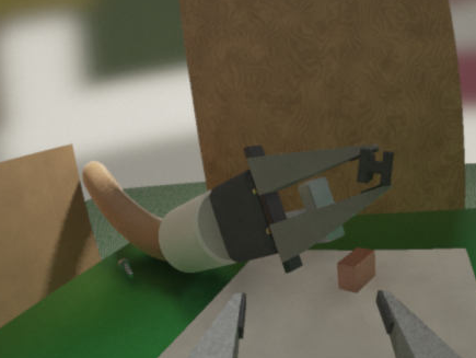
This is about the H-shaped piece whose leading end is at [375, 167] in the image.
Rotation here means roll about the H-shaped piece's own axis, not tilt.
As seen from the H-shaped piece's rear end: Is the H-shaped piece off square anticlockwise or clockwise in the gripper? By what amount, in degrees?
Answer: anticlockwise, 26.6°
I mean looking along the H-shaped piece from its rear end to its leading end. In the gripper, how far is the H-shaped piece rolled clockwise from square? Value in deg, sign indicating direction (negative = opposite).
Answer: -26.6
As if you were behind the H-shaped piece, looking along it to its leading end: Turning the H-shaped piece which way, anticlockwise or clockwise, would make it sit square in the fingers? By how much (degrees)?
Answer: clockwise, 26.6°
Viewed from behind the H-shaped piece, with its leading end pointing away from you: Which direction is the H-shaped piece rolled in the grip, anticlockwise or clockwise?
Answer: anticlockwise
